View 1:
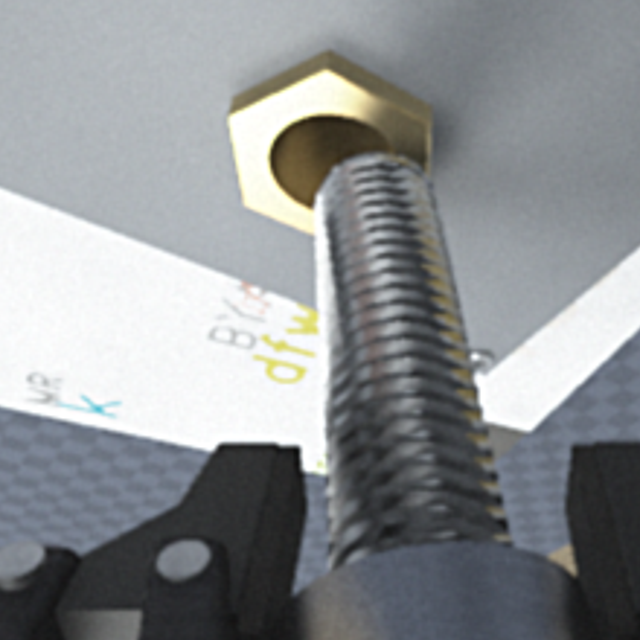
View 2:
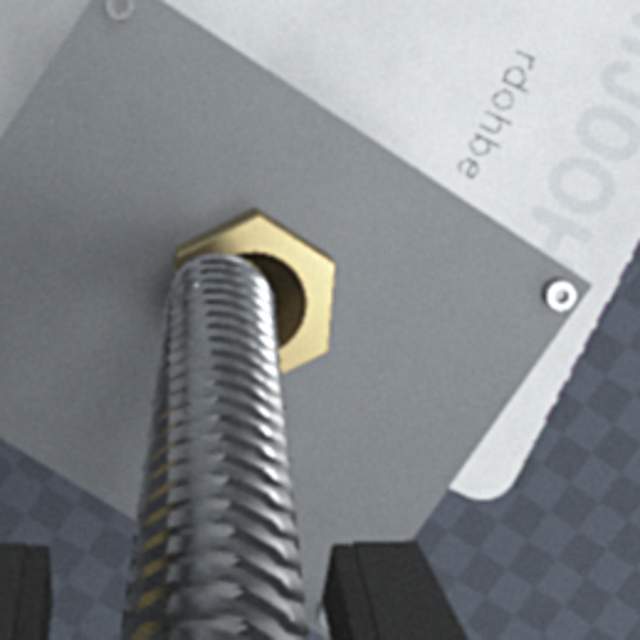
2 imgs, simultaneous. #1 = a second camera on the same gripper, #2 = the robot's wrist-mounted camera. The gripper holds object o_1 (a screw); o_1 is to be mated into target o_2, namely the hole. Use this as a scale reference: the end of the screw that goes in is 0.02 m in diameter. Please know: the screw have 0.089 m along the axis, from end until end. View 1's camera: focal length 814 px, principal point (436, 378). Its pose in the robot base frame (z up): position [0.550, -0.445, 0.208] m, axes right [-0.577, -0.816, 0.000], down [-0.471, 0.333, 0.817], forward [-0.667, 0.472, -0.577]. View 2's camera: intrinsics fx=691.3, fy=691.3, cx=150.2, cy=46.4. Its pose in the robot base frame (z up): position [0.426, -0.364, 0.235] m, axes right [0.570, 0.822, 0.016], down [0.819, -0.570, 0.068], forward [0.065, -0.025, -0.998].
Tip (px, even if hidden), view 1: (377, 204)
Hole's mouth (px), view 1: (333, 167)
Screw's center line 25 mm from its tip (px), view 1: (389, 302)
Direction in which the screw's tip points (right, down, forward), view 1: [-0.12, -0.71, 0.70]
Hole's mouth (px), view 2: (253, 304)
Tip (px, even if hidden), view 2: (220, 298)
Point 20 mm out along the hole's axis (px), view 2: (272, 356)
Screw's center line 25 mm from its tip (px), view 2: (218, 392)
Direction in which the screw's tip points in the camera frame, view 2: [0.11, -0.23, 0.97]
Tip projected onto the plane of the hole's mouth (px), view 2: (217, 287)
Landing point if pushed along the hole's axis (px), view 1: (378, 183)
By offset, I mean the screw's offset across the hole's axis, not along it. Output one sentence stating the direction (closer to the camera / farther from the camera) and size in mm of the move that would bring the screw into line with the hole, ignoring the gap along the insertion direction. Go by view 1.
Move it 2 mm closer to the camera.
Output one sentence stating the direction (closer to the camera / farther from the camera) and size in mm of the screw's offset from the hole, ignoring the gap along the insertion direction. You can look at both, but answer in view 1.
The screw is 2 mm farther from the camera.
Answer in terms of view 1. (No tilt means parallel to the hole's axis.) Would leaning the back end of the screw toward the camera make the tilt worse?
Yes
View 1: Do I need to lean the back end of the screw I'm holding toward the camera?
No.
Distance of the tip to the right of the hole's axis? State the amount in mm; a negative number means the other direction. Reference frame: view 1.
8
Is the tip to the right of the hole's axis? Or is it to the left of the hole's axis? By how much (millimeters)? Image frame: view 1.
Right, 8 mm
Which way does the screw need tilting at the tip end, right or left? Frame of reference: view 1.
Right
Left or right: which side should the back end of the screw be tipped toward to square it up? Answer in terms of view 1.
Left
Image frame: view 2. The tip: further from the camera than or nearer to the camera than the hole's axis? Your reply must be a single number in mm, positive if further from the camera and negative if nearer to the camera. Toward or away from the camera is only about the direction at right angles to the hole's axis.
-5
